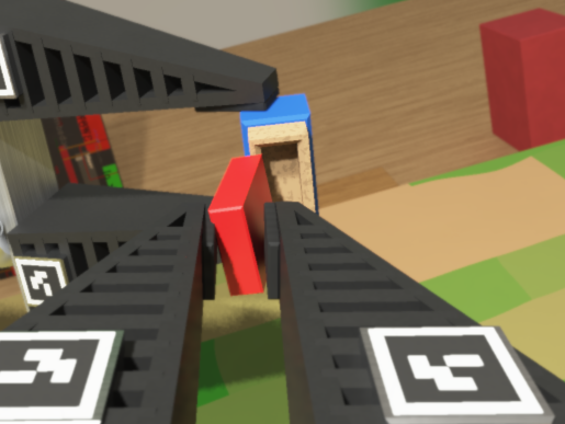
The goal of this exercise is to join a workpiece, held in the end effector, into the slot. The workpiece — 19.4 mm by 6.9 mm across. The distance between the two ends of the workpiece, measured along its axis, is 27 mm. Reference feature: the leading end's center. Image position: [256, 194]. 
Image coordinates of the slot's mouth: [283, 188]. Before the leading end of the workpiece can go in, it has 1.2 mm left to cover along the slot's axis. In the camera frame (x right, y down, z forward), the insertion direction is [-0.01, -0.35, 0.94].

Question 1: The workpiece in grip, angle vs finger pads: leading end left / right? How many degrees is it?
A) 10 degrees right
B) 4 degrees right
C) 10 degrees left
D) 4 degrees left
A

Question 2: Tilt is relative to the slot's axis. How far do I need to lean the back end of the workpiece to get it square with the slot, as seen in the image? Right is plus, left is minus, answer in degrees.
10°

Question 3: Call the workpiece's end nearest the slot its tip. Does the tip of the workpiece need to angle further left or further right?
Further left

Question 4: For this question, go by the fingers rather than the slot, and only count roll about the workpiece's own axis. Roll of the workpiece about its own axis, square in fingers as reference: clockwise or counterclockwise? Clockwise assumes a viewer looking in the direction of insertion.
Counterclockwise

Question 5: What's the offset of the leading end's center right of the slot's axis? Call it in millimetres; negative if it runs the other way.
-6.5

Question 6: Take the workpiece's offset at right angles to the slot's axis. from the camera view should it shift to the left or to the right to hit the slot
to the right

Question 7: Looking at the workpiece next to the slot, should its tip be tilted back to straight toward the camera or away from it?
Its tip should be tilted back toward the camera.

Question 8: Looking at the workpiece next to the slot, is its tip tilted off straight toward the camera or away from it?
Its tip is tilted off away from the camera.

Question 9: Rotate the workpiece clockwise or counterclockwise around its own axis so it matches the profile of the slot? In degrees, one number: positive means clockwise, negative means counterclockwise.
6

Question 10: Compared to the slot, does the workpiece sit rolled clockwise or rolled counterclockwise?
Counterclockwise

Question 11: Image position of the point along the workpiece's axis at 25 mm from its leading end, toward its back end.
[238, 247]

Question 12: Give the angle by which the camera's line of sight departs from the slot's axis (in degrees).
27 degrees

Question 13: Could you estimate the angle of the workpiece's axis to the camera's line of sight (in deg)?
27 degrees

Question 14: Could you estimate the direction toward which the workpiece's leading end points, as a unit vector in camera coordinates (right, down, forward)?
[0.17, -0.32, 0.93]

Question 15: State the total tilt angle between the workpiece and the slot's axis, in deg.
10 degrees
